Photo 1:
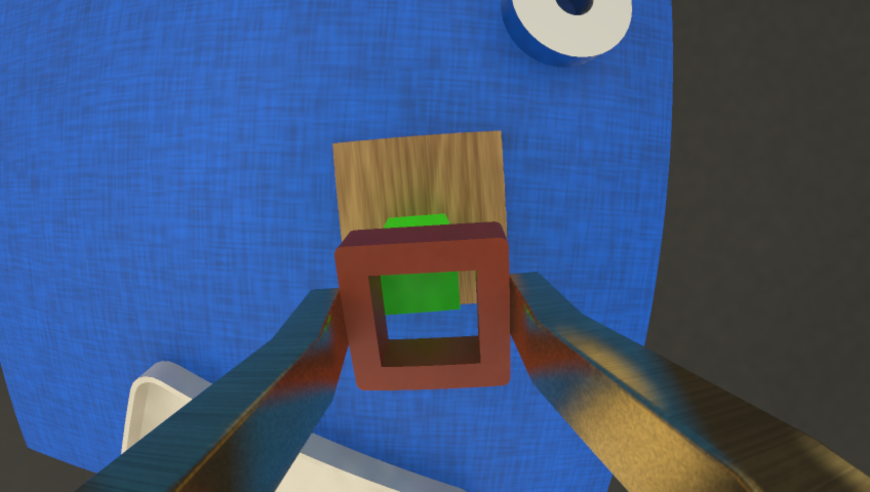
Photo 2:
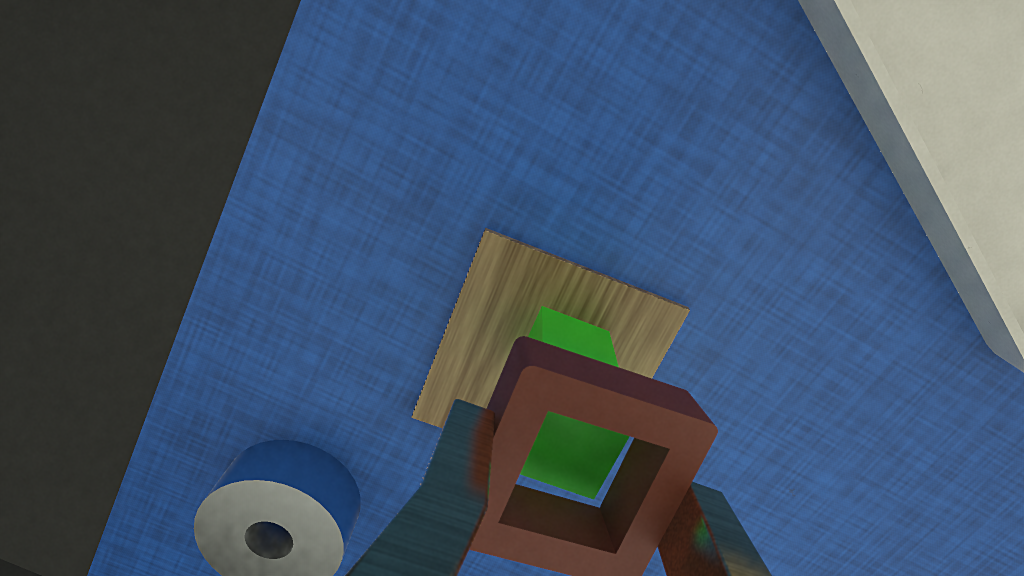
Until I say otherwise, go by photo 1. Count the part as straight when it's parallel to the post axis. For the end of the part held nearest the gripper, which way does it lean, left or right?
left
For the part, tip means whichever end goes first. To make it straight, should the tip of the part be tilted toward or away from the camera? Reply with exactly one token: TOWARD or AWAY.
AWAY
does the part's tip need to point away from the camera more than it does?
yes
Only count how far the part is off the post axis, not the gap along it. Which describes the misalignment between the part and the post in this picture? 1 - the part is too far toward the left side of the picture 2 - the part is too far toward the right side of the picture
2
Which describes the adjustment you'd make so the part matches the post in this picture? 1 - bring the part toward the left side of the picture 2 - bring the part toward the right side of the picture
1
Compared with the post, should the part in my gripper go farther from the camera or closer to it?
It should go closer to the camera.
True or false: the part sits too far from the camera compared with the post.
True
